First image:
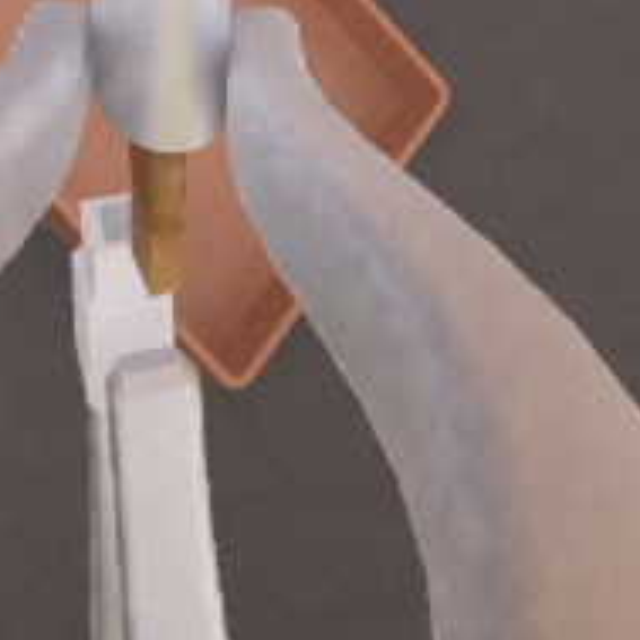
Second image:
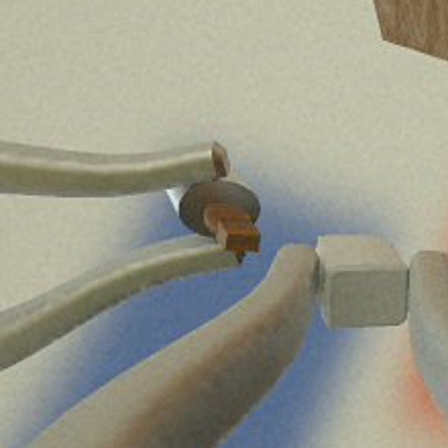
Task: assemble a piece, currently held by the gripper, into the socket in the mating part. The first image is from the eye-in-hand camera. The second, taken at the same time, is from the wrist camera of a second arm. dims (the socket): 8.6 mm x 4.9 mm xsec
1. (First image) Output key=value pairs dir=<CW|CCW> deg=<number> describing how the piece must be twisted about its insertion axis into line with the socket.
dir=CW deg=7
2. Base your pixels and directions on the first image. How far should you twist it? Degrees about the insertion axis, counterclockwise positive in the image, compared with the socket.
-7
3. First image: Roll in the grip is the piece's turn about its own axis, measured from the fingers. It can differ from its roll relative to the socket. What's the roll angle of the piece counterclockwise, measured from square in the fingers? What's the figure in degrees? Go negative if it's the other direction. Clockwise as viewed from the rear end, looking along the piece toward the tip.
21
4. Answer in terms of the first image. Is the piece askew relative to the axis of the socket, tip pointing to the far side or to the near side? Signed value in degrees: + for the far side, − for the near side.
9
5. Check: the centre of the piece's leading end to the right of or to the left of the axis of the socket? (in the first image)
right
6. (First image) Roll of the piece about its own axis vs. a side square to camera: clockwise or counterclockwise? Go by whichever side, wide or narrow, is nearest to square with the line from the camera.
counterclockwise
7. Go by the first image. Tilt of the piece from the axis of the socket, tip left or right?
left
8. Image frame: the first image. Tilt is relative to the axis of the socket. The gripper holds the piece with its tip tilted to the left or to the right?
The tip is tilted to the left.
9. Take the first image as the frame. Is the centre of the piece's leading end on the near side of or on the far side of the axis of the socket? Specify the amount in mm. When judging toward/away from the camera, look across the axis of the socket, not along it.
21 mm to the near side
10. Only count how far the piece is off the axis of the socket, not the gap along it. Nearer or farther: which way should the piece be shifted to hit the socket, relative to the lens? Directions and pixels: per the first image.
Farther
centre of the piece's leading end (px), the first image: (155, 272)
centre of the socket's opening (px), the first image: (118, 220)
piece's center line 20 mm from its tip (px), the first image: (157, 140)
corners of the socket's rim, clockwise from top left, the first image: (95, 205), (130, 200), (142, 236), (105, 242)
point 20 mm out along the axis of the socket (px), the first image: (112, 88)
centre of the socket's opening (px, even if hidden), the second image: (346, 255)
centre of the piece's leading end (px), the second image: (243, 243)
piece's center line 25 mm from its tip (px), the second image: (221, 211)
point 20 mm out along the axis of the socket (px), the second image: (332, 228)
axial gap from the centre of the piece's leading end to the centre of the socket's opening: 7 mm
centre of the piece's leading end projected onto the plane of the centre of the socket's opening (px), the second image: (244, 253)
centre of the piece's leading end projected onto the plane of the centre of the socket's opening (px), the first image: (157, 319)
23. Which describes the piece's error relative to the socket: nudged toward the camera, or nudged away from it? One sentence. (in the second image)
It's nudged toward the camera.
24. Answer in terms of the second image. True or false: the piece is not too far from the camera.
True
